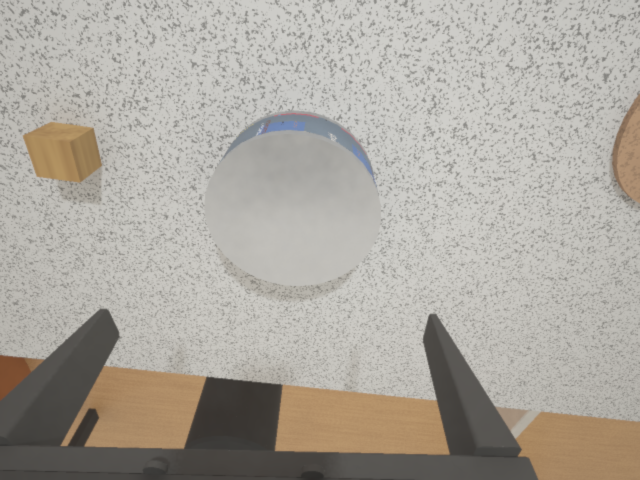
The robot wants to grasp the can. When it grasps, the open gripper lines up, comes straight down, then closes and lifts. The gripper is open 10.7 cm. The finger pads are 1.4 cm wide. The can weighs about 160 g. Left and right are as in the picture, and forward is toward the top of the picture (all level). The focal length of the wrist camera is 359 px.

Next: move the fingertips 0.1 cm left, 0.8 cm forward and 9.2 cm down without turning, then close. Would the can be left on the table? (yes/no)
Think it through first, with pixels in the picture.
Open fingertips: (191, 181) and (388, 183)
Their height above the table: 0.6 cm
Way in: clear.
The fingers overlap it by 2.9 cm from their tips.
Width at the pads: 8.4 cm
Once gripped, the pads press on it head-on.
Weight: about 160 g
Center of mass: (295, 203), 0.6 cm horizontally from the middle of where it's gripped
The pads can hold that.
Answer: no

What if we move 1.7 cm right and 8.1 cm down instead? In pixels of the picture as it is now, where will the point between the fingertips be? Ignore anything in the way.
(321, 206)

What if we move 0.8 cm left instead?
(244, 323)

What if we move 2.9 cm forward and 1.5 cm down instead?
(267, 228)
